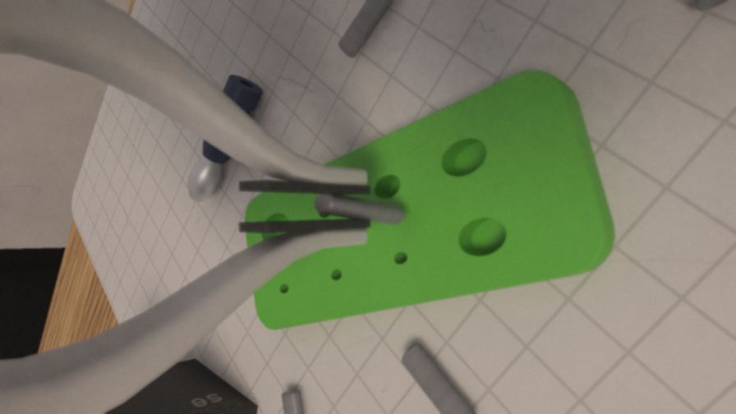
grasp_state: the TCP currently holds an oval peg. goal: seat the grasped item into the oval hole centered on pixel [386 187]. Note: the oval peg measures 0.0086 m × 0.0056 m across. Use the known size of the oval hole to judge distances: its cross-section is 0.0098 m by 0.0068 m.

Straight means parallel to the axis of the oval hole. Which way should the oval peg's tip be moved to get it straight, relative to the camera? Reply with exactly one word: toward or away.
away
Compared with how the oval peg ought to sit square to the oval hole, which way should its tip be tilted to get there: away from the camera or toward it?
Away from the camera
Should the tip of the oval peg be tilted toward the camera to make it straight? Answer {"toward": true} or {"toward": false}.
{"toward": false}
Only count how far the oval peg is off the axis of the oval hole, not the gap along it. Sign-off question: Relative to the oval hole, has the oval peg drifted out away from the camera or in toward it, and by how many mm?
In toward the camera, 6.6 mm
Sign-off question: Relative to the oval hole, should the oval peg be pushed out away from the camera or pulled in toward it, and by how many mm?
Out away from the camera, 6.6 mm
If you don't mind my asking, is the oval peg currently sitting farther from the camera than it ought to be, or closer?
closer
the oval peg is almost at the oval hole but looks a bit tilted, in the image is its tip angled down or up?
its tip is angled down.
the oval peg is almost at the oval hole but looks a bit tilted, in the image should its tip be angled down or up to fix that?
its tip should be angled up.
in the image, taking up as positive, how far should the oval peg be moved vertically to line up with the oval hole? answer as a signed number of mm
+8.0 mm
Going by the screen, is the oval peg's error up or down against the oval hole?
The error is down on the screen.
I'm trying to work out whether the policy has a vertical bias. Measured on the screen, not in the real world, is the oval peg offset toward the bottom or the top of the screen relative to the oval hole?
Bottom
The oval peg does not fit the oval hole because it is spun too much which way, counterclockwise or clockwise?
clockwise
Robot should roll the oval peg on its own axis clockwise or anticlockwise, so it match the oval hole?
anticlockwise
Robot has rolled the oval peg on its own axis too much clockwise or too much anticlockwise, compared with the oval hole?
clockwise
